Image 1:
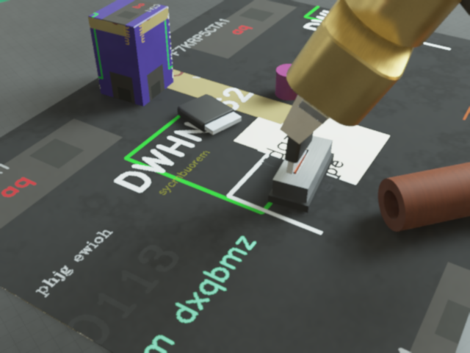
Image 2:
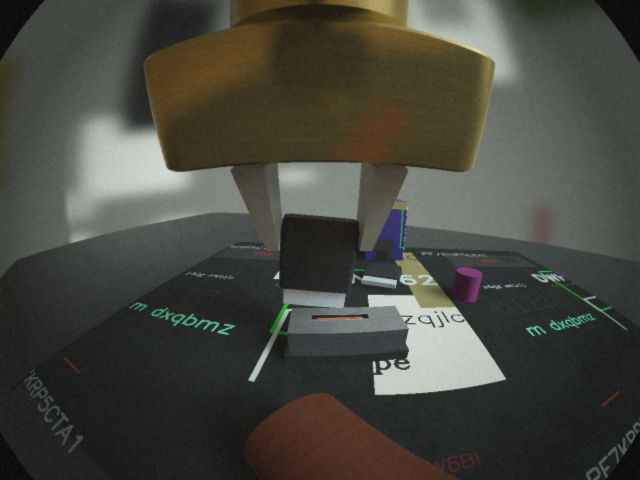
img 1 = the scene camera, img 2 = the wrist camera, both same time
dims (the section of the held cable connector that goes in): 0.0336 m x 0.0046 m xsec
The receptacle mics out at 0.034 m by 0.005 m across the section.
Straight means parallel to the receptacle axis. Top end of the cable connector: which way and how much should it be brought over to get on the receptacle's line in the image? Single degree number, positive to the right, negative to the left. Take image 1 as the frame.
-4°
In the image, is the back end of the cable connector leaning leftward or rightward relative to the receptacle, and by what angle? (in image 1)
Rightward, 4°
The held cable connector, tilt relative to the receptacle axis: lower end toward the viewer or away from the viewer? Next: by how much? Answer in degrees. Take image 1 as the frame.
Toward, 4 degrees
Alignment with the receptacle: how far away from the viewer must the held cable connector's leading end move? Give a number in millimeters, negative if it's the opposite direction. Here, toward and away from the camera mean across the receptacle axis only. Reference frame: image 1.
16
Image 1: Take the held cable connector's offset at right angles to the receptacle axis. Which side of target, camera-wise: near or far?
Near.
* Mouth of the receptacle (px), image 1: [299, 161]
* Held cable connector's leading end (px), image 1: [296, 162]
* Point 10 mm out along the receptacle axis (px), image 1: [300, 150]
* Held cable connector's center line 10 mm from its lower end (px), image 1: [298, 150]
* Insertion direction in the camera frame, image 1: [0.00, 0.78, 0.62]
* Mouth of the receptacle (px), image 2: [340, 317]
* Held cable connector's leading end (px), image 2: [313, 304]
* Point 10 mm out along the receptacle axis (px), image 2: [340, 302]
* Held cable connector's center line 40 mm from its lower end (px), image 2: [319, 235]
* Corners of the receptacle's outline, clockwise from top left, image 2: [311, 315], [367, 314], [369, 318], [311, 319]
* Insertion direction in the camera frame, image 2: [0.00, 0.97, 0.26]
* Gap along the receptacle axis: 10 mm
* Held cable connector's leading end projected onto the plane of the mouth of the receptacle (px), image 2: [313, 319]
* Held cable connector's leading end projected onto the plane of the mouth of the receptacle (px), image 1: [295, 173]
